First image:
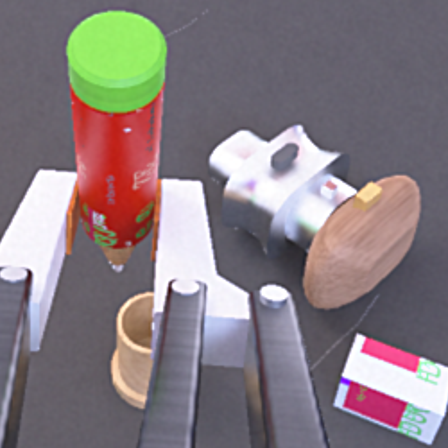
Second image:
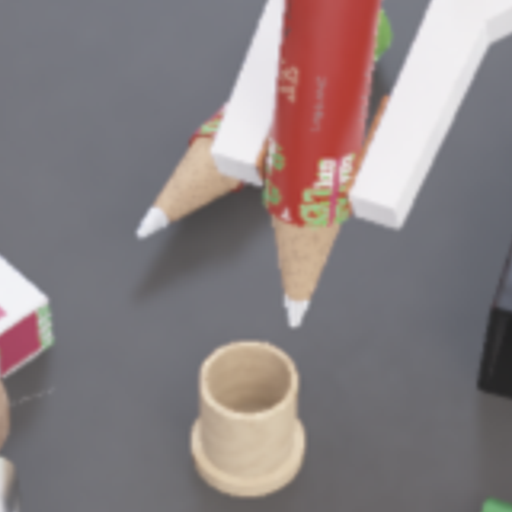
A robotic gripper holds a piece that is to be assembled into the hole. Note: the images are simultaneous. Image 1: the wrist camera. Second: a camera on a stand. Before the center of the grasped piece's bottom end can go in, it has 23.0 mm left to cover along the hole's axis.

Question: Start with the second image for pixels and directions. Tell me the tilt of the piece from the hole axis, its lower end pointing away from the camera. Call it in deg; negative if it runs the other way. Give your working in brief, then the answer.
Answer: If it were straight, the piece would be seen about 39° from end-on
It's seen about 53° from end-on
Its upper end leans 53 - 39 = 14° further from the camera, so its lower end points nearer to the camera
=> -14
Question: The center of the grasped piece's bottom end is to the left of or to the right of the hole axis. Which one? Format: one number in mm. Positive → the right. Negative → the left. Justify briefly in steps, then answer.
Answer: Lower end at (294, 323), hole at (248, 379)
Gap along the axis ≈ 23.0 mm
Pushed straight in, it lands at (291, 393)
Its miss has a component of 42.8 px to the right
Scale that way ≈ 4.75 px/mm
Offset = 42.8 / 4.75 = 9.0 mm
=> 9.0
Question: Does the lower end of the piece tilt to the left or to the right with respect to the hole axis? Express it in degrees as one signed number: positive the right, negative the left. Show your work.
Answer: Lower end at (294, 323)
50 mm back along its center line: (320, 105)
If it were straight, that would be at (302, 146)
The difference has a component of 17.0 px to the right
At about 5.54 px/mm, that's 17.0 / 5.54 = 3.1 mm
Its upper end leans asin(3.1 / 50) = 4° that way, so its lower end points to the left
=> -4
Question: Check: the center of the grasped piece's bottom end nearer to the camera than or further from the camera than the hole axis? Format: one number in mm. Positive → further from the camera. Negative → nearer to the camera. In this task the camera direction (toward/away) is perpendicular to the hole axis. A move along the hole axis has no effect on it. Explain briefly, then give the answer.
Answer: The second image: lower end at (294, 323), hole at (248, 379)
The first image: lower end at (118, 268), hole at (153, 321)
Let g be the gap along the axis, d the offset away from the second image's camera, and s the offset to the right in the second image
s ≈ 9.0 mm
In the second image it looks 11.2 mm out along the axis: 0.61 g + 0.79 d - 0.01 s = 11.2
In the first image it looks 13.4 mm out along the axis: 0.58 g - 0.76 d - 0.29 s = 13.4
Solving: g = 23.0 mm, d = -3.5 mm
=> -3.5
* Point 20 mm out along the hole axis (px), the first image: (154, 276)
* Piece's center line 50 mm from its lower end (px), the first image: (117, 168)
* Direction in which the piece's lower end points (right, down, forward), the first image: [-0.02, 0.55, 0.83]
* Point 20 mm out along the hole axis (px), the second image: (249, 319)
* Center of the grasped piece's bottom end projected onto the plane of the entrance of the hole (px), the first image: (119, 321)
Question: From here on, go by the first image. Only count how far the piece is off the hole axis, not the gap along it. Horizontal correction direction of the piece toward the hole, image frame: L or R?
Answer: R
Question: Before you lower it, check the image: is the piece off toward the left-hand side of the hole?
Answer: Yes
